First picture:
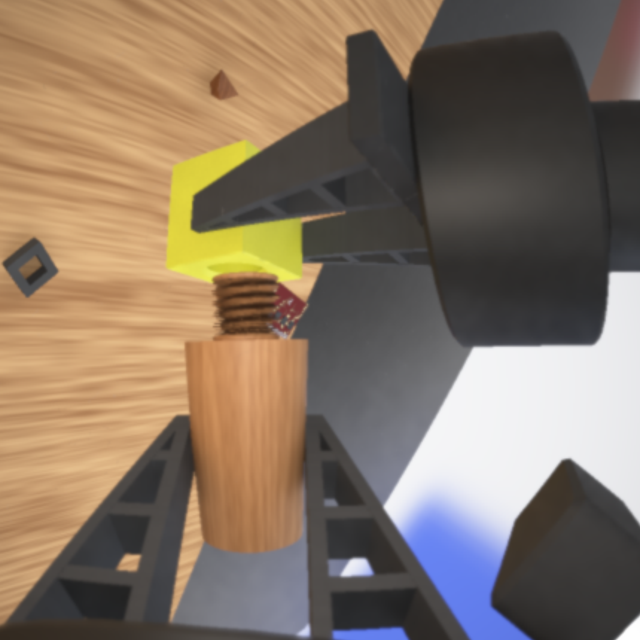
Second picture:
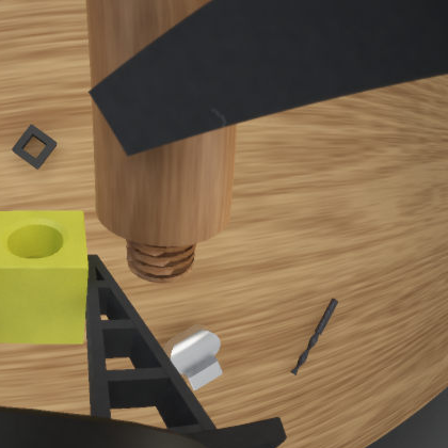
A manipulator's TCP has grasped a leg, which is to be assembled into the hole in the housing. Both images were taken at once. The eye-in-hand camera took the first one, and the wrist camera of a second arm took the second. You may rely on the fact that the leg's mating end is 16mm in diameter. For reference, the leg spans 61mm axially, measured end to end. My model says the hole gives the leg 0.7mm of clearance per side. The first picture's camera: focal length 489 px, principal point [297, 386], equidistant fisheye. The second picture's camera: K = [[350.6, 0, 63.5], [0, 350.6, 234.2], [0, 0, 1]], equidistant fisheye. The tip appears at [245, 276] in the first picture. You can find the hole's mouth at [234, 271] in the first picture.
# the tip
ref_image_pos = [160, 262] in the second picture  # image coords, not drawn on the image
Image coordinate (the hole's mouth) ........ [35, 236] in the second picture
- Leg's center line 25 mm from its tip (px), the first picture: [247, 385]
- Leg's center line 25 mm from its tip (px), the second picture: [164, 160]
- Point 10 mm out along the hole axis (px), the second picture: [33, 209]
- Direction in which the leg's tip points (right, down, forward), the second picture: [0.11, 0.83, 0.55]
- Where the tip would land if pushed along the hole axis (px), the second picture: [151, 298]
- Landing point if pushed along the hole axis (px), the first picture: [246, 227]

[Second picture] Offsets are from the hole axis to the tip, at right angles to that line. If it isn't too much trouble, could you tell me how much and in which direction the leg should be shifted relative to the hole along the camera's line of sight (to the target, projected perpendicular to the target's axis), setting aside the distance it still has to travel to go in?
22.8 mm away from the camera

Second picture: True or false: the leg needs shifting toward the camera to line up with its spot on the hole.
False

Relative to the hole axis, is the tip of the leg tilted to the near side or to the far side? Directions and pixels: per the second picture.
Near side

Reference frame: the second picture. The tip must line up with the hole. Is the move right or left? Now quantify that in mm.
33.2 mm left

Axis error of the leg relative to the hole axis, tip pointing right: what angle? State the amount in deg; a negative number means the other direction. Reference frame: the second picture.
6.6

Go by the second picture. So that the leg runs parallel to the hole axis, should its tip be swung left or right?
Left

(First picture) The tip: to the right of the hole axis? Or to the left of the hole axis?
Right

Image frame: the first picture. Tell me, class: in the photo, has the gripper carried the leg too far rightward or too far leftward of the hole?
It has carried it too far rightward.
